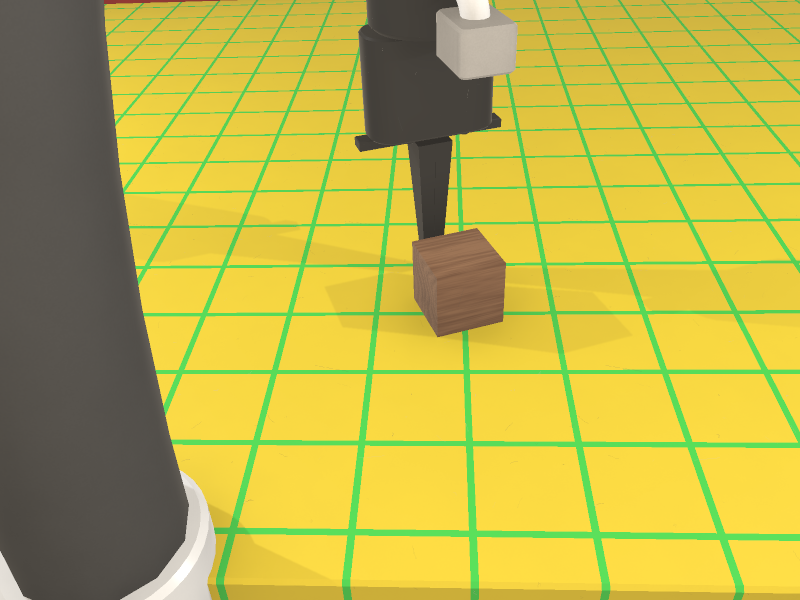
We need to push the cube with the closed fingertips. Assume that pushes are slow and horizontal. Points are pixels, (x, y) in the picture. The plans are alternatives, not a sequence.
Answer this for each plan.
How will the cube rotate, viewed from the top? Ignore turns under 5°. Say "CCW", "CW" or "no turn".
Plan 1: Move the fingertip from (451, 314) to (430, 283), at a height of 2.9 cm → CW
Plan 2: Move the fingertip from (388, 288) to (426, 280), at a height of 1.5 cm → CW
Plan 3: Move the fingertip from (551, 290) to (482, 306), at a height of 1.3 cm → CW
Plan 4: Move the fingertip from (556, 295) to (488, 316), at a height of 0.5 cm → CW
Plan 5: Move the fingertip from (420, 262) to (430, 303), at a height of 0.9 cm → CCW
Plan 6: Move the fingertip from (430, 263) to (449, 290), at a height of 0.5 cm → no turn
